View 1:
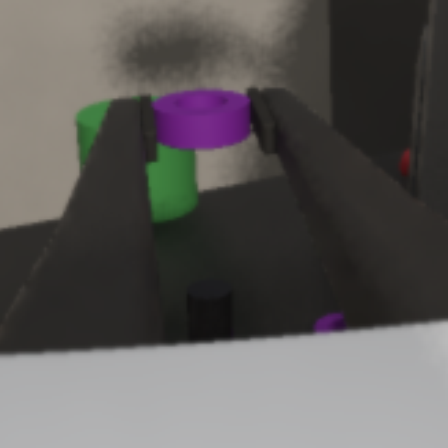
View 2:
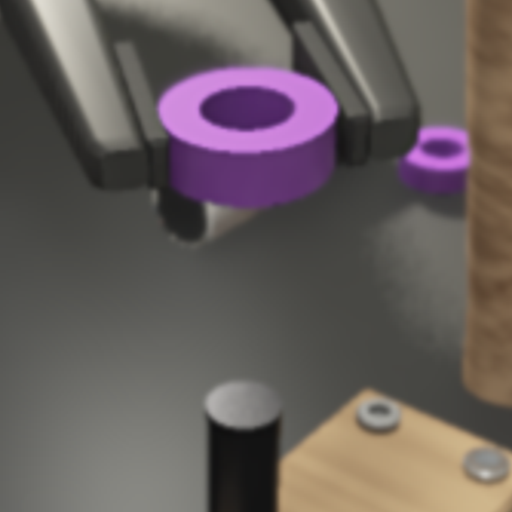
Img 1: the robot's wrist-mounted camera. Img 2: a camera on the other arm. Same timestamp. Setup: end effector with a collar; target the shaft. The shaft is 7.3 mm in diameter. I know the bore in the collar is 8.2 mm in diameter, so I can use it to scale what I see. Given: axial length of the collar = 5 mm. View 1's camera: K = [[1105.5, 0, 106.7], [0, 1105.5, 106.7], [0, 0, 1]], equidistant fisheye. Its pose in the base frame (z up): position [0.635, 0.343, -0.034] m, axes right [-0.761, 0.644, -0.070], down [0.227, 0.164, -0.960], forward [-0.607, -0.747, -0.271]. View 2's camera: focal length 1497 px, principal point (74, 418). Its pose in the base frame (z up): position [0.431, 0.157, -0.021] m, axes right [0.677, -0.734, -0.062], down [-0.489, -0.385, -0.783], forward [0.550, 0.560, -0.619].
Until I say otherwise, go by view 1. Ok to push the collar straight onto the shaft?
Yes. It's lined up and straight, so guide it straight on.
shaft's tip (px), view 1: (209, 289)
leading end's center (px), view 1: (202, 135)
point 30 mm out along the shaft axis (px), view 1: (201, 110)
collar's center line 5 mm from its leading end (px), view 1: (201, 104)
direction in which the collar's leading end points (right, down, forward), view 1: [0.07, 0.96, 0.26]
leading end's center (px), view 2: (246, 165)
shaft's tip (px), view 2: (244, 404)
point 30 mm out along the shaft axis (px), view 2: (247, 123)
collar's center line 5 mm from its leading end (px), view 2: (247, 112)
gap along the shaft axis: 26.0 mm
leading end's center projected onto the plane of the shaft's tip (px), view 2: (243, 403)
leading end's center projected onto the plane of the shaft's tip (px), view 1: (209, 289)
